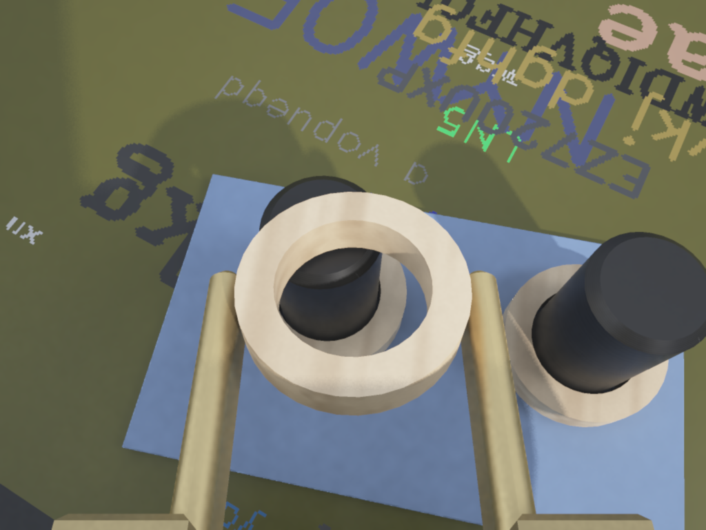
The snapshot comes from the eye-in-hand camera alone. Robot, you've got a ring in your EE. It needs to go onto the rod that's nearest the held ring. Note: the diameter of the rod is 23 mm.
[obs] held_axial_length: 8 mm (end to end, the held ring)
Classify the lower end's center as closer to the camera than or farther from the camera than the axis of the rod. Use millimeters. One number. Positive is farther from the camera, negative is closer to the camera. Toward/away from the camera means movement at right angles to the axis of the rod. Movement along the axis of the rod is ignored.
-17.2
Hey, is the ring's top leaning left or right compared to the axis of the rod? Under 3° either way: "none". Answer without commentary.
none
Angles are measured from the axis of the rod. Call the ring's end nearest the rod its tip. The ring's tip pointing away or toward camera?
toward
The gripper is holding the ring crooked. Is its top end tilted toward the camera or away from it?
away
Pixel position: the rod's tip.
(321, 225)
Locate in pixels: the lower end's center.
(352, 308)
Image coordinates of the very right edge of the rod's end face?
(373, 222)
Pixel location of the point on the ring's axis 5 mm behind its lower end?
(353, 293)
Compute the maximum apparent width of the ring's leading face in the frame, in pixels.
221
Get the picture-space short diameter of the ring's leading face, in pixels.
195
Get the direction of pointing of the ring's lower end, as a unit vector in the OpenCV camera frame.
[0.00, 0.54, 0.84]
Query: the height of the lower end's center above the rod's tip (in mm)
3.4
